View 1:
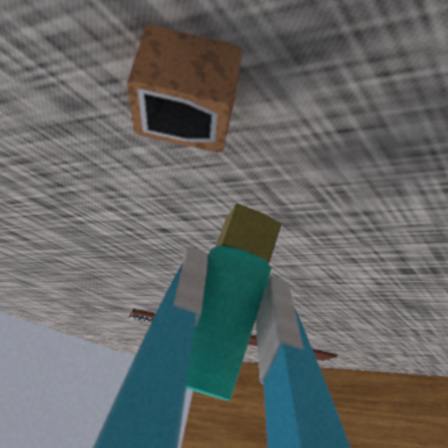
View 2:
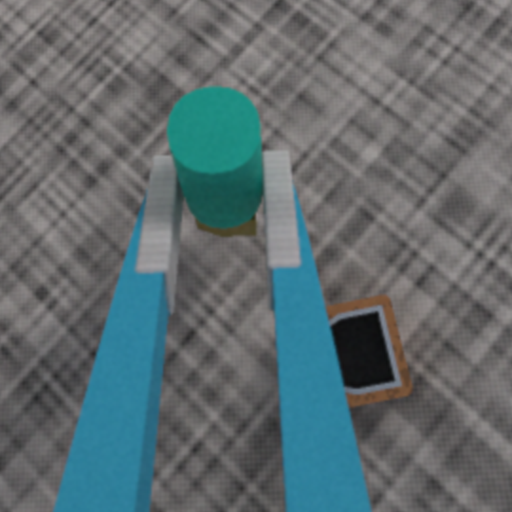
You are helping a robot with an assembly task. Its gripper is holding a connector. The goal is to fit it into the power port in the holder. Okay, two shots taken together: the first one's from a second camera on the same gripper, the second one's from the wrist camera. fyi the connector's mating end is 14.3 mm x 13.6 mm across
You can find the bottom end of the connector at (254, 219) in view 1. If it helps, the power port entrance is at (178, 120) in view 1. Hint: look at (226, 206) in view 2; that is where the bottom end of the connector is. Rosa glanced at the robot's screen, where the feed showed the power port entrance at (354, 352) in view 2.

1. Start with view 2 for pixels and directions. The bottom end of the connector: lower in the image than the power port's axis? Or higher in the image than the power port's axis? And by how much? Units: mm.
32.1 mm higher

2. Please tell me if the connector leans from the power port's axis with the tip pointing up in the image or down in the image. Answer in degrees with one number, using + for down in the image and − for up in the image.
4.1

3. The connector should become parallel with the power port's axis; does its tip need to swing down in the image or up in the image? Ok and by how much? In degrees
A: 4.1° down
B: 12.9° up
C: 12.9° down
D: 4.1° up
D
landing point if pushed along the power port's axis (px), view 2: (229, 210)
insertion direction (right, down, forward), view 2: [0.14, 0.37, 0.92]
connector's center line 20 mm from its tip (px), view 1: (231, 287)
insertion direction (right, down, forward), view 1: [0.15, -0.91, 0.39]
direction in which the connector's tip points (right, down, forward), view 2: [0.03, 0.44, 0.90]
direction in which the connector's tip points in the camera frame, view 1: [0.27, -0.89, 0.35]
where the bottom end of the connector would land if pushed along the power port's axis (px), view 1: (256, 206)

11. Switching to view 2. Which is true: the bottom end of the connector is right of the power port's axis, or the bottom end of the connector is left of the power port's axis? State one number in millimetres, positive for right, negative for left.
-27.9

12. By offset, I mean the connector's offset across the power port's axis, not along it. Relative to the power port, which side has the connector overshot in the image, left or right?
Left

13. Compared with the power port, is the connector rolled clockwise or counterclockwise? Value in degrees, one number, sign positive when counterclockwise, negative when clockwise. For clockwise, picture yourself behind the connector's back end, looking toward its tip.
-8.5

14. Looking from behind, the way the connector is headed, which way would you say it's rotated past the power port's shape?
Clockwise.
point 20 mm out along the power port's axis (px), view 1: (155, 203)

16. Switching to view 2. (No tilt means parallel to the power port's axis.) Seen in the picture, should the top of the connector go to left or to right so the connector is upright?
left
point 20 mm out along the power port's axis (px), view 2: (353, 345)

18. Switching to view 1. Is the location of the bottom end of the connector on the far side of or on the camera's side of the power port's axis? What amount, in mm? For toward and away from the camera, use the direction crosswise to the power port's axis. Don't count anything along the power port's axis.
35.9 mm to the far side

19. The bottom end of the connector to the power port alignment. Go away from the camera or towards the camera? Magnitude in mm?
35.9 mm towards
